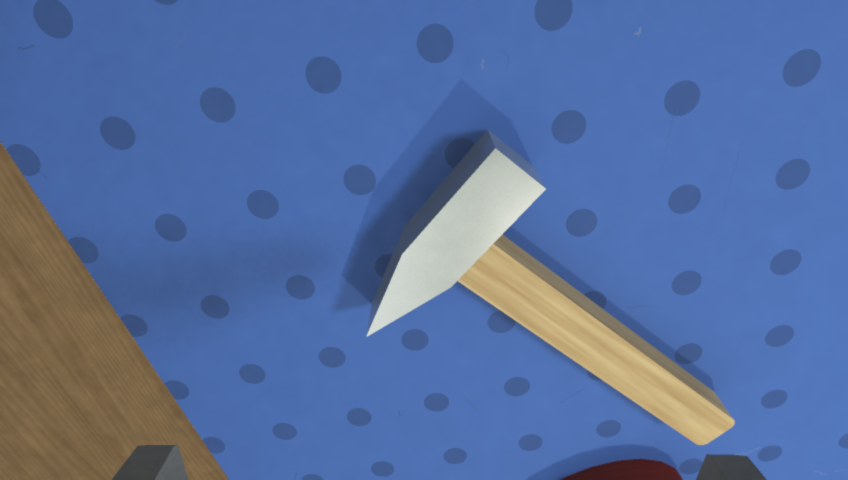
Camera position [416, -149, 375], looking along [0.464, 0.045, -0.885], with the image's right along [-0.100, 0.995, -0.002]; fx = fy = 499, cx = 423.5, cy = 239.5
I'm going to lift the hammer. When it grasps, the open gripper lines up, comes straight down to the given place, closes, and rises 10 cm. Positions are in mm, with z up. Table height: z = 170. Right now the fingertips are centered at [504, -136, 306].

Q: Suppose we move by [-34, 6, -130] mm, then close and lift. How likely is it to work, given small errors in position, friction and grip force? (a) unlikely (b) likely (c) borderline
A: a

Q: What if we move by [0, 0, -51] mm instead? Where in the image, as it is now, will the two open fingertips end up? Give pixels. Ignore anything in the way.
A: [257, 315] and [615, 321]

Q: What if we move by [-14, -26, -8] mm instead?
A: [60, 372] and [579, 381]

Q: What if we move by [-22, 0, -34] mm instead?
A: [232, 280] and [663, 289]
